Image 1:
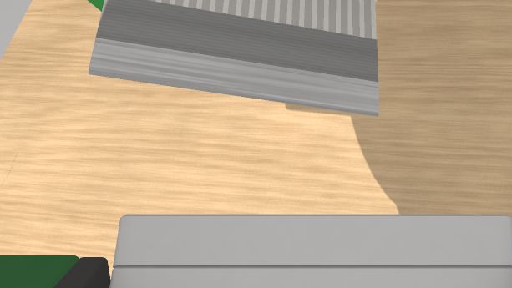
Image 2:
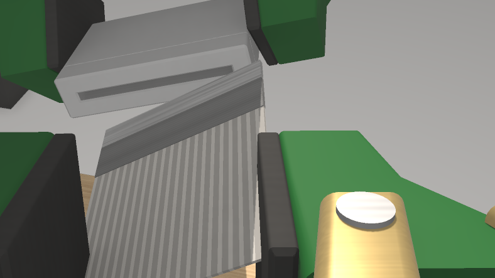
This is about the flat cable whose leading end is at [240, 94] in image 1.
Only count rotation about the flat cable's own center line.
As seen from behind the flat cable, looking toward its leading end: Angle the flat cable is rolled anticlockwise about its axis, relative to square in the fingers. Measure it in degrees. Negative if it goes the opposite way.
29.4
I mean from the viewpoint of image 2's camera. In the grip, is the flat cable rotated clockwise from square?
No
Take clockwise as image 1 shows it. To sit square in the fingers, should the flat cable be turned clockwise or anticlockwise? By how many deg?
Anticlockwise, 29.4°
